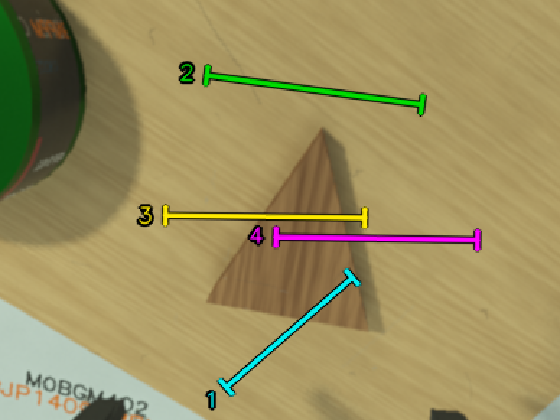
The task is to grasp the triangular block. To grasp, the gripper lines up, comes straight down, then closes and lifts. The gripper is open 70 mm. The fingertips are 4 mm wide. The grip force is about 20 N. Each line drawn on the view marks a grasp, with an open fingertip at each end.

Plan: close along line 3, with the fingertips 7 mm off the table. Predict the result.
It's held firmly, and lifts cleanly.
